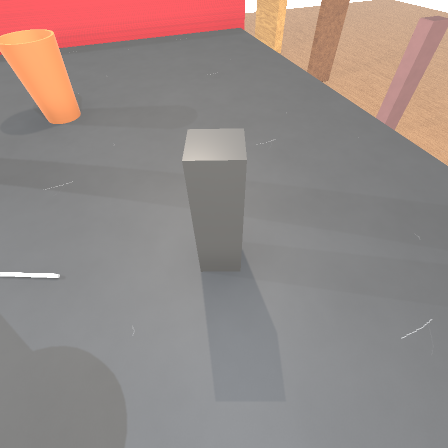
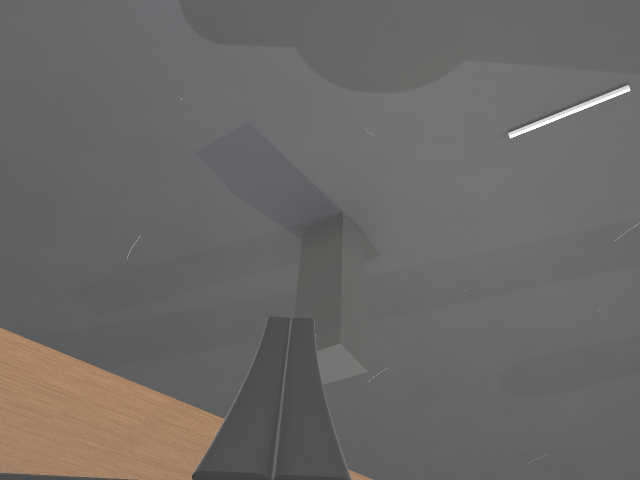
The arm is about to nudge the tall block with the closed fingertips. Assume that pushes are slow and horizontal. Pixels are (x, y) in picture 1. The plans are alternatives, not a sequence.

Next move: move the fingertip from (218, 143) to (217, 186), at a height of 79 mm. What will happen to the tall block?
It starts to tip over.

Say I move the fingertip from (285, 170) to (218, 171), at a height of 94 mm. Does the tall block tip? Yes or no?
Yes

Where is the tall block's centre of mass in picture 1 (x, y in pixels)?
(218, 212)
